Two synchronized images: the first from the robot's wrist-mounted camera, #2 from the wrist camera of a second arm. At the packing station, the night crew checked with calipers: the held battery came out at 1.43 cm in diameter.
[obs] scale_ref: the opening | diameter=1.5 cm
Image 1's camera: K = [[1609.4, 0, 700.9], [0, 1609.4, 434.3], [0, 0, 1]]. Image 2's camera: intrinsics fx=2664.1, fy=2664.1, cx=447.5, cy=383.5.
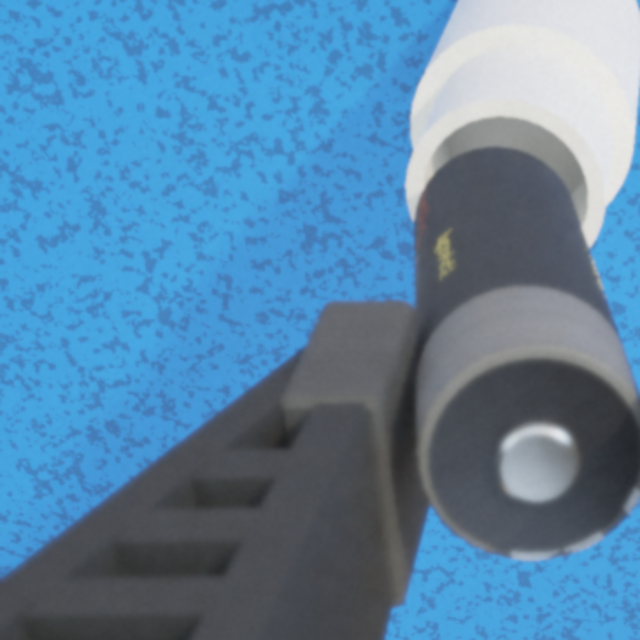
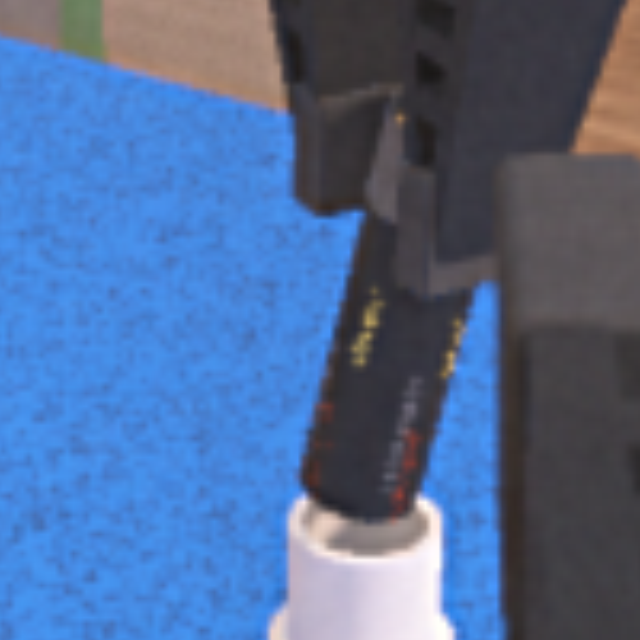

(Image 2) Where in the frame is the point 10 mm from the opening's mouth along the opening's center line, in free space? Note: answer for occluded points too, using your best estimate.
(368, 448)
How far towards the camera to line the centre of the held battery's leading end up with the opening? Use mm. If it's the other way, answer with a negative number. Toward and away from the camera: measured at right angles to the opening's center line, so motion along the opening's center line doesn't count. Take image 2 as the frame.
-0.1
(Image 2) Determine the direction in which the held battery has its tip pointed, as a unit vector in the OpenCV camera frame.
[-0.23, 0.81, 0.54]
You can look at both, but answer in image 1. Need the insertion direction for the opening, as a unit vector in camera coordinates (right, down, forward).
[0.00, -0.50, 0.86]
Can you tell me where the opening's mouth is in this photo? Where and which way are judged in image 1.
(506, 195)
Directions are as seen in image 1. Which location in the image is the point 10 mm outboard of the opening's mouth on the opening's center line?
(494, 239)
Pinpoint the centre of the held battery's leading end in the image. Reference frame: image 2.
(357, 488)
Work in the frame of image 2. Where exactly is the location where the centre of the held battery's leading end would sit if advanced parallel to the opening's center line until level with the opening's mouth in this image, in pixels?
(356, 521)
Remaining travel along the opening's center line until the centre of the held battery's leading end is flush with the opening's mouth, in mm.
4.6 mm
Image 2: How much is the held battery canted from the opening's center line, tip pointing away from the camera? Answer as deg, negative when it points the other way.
5
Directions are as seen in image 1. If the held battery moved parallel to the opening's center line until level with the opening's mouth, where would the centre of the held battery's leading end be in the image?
(501, 205)
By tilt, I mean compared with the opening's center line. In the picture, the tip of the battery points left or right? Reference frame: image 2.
left
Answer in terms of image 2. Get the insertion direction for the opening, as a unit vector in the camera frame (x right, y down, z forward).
[-0.05, 0.88, 0.48]
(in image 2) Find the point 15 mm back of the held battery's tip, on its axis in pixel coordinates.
(385, 382)
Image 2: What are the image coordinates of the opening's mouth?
(365, 521)
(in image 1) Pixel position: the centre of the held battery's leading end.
(495, 225)
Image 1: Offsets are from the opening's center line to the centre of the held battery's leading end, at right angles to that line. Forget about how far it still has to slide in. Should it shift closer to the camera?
Yes
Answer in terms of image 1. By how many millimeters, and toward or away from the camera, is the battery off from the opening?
1.1 mm away from the camera.
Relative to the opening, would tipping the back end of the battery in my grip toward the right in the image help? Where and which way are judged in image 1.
No
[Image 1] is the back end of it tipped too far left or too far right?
right
